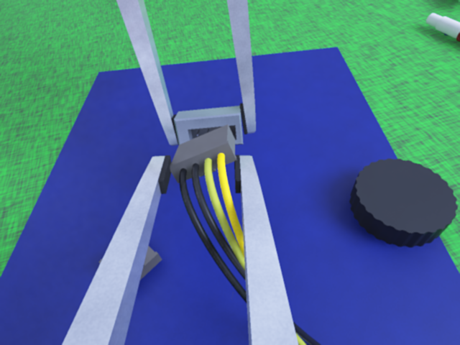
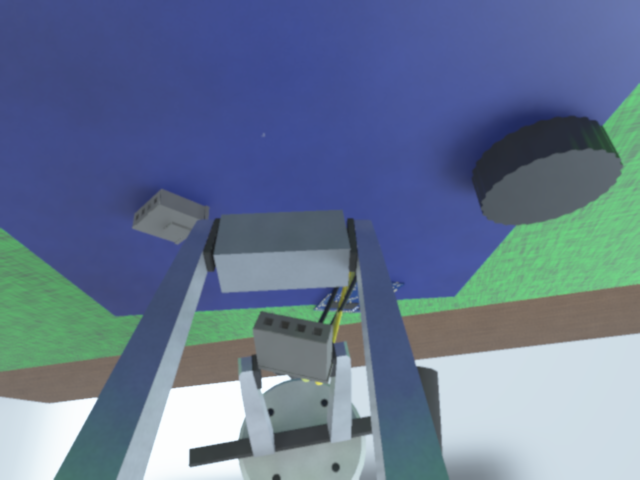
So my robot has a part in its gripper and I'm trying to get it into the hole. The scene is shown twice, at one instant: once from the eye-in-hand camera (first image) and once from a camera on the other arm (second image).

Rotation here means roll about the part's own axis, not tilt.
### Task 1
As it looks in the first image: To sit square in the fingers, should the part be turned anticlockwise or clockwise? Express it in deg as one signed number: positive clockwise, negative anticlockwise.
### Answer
+24

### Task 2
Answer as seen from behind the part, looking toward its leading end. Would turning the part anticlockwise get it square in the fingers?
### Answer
No
